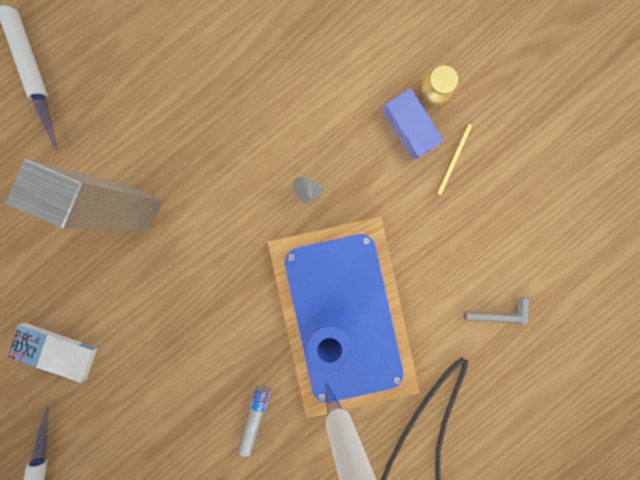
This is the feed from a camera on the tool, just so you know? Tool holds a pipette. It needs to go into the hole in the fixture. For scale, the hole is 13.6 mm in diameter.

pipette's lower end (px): (325, 383)
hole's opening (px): (329, 350)
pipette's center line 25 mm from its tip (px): (333, 406)
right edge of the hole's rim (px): (342, 350)
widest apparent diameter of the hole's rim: 25 px
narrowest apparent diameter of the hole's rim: 25 px
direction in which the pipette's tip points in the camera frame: [-0.14, 0.04, 0.99]
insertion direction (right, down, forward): [0.00, 0.00, 1.00]
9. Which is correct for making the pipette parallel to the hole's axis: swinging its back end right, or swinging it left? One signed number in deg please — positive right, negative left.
-7.8
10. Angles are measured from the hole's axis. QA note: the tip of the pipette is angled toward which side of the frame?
Left
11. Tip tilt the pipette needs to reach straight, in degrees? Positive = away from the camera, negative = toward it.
-2.0°
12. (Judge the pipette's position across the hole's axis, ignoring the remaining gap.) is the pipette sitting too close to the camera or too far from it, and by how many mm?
too far from the camera, 18 mm
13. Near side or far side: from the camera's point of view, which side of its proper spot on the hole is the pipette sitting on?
Far side
